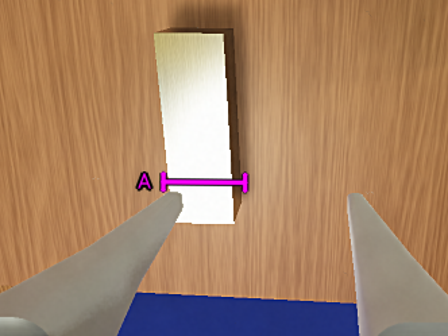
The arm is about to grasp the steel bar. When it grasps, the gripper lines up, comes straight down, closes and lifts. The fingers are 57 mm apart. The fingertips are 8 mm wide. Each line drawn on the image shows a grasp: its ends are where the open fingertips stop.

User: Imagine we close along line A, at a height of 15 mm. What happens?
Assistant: It swings in the fingers, since they grip too far from its center of mass.
